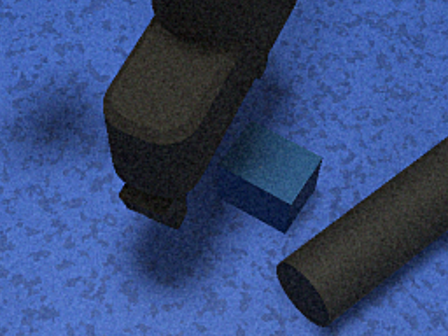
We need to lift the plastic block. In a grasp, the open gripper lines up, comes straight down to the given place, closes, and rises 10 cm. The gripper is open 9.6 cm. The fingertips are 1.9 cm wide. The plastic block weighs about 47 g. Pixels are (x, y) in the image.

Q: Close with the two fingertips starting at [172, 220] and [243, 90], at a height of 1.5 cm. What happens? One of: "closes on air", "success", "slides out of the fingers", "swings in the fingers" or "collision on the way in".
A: closes on air
